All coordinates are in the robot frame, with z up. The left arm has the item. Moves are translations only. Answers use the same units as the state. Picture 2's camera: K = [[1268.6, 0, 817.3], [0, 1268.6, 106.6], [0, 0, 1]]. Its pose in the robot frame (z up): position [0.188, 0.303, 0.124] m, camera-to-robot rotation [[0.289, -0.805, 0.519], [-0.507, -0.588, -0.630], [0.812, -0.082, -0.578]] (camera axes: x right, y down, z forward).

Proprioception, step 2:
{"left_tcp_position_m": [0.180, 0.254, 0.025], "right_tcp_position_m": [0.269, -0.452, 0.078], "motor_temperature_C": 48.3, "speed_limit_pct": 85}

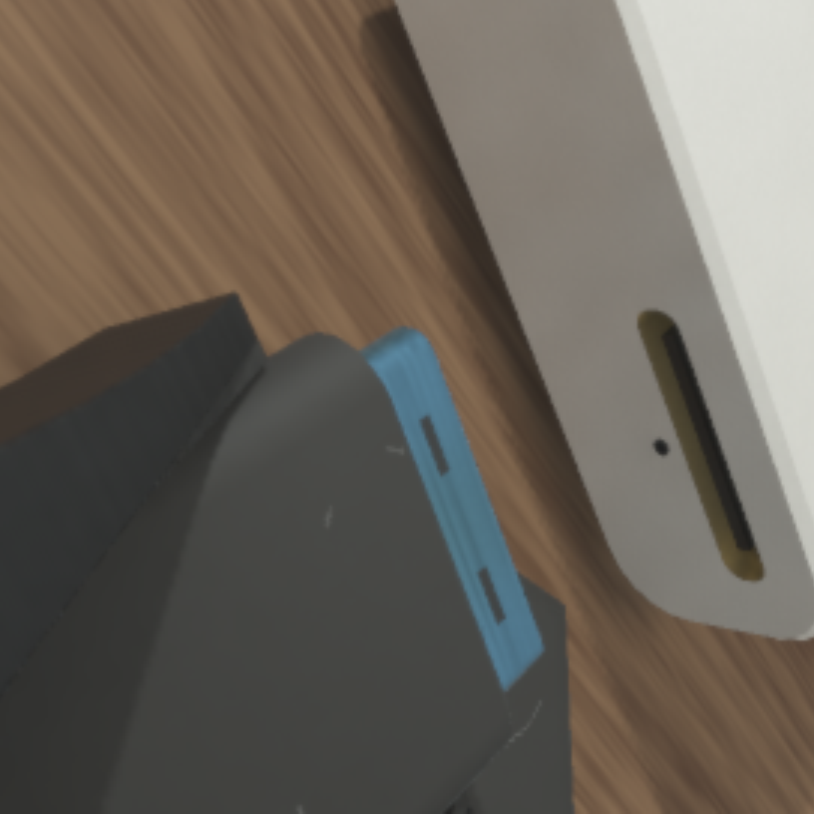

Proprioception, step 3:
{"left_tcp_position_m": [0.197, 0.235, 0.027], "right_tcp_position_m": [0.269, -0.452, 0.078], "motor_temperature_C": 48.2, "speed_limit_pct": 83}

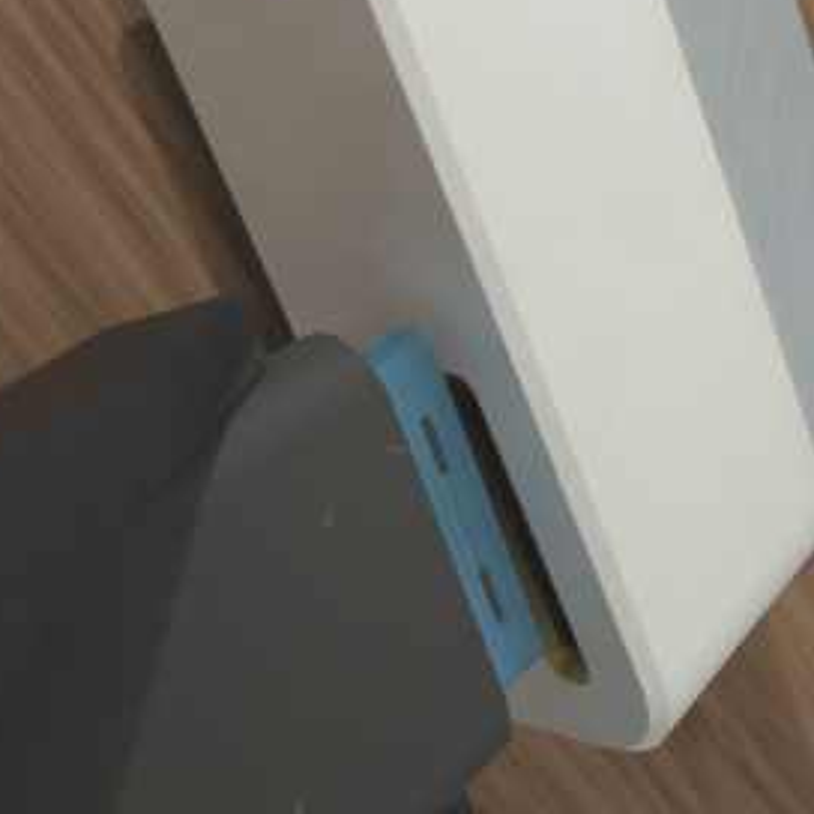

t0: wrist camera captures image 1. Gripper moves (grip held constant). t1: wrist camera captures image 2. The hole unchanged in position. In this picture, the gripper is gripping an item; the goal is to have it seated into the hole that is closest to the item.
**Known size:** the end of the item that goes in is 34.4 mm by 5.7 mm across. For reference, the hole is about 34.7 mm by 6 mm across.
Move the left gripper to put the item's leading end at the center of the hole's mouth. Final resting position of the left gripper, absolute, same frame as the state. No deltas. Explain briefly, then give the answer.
Now at [0.197, 0.235, 0.027]
Move by [-0.001, -0.006, 0.000]
x: 0.197 - 0.001 = 0.196
y: 0.235 - 0.006 = 0.229
z: 0.027 + 0.000 = 0.027
=> [0.196, 0.229, 0.027]
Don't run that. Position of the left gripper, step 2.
[0.180, 0.254, 0.025]
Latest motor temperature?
48.2 C
